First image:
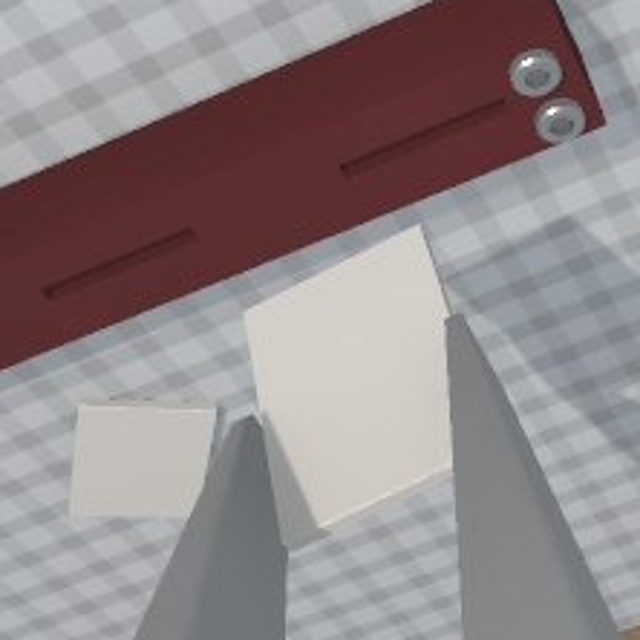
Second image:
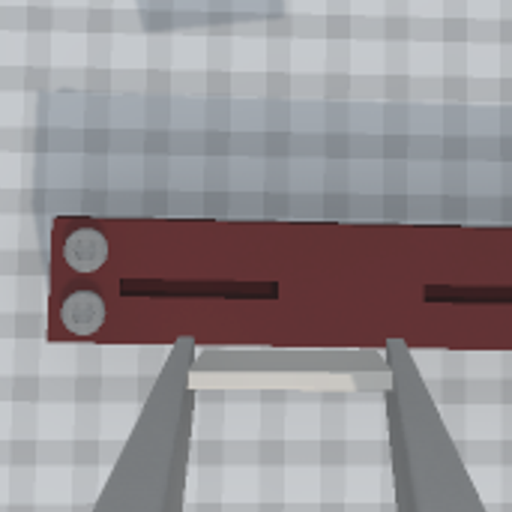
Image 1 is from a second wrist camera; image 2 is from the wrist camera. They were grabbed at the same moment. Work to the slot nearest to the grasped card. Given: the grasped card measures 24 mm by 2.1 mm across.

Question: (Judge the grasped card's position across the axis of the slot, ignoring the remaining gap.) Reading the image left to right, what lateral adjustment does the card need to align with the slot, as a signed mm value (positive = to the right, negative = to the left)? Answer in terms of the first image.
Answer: +14 mm

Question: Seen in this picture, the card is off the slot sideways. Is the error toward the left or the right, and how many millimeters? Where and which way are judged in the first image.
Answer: Toward the left, 14 mm

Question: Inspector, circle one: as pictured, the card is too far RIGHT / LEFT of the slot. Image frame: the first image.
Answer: Left

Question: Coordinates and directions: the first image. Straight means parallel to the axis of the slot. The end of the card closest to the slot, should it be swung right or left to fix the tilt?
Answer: It should be swung right.

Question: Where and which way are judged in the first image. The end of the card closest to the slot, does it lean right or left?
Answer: It leans left.

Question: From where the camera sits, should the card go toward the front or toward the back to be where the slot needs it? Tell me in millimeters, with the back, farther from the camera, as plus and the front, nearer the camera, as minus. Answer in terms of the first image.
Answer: +3 mm

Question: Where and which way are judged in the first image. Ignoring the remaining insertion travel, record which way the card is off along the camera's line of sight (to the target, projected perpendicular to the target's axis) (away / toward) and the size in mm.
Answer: Toward, 3 mm
